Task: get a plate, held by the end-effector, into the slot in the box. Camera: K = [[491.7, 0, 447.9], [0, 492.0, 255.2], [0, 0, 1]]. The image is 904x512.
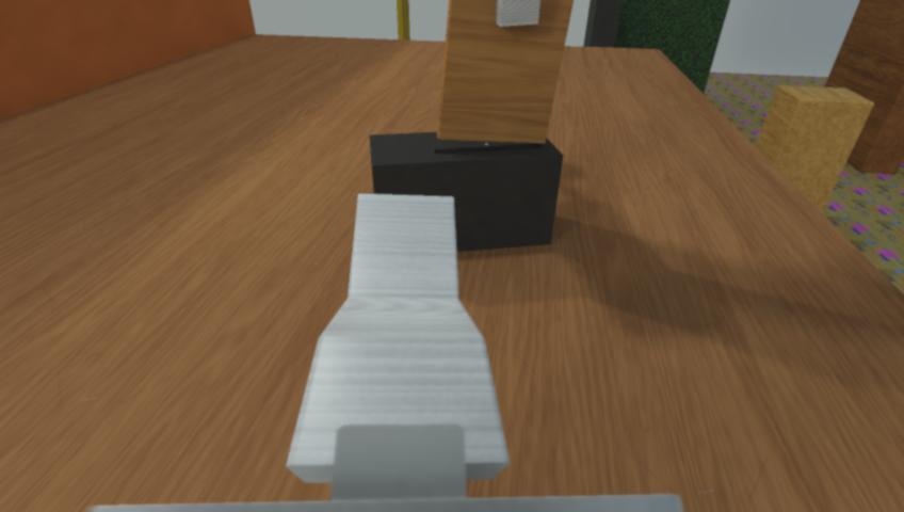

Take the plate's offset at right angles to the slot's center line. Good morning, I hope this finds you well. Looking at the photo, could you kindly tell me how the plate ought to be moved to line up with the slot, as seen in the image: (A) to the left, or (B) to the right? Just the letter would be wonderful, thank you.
A
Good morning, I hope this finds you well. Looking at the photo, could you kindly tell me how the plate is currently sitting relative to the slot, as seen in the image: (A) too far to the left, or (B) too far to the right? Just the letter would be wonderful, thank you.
B
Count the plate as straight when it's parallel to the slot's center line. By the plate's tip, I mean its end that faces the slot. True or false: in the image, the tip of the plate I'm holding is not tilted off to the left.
False
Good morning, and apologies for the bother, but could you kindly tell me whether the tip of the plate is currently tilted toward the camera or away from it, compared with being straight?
Toward
